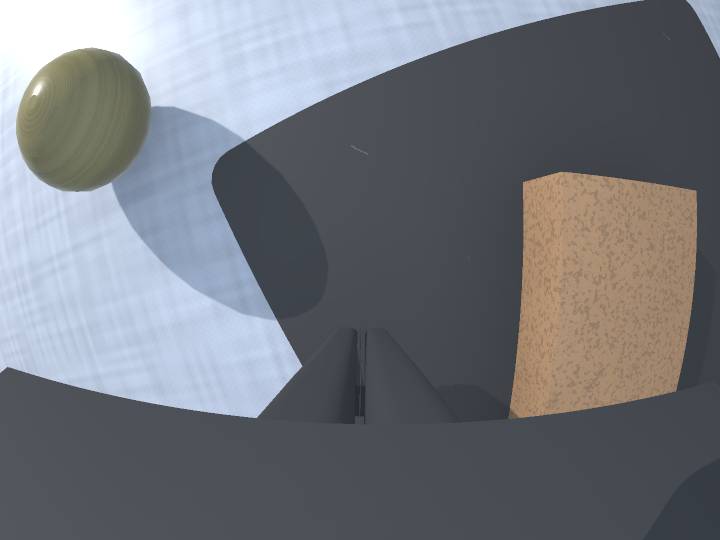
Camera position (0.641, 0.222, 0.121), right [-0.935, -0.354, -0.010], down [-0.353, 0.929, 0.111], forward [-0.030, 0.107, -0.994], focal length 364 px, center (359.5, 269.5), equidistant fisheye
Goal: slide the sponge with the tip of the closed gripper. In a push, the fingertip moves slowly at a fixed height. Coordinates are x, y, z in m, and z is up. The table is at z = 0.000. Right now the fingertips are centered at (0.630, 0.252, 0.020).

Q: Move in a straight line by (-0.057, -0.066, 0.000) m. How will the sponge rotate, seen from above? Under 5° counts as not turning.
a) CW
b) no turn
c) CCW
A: a

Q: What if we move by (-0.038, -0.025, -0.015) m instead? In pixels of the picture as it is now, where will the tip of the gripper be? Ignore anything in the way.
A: (491, 298)

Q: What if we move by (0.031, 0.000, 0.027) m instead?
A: (230, 327)

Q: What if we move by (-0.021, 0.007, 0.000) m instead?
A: (418, 386)

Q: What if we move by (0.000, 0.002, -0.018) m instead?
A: (359, 331)

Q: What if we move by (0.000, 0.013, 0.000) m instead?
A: (345, 380)
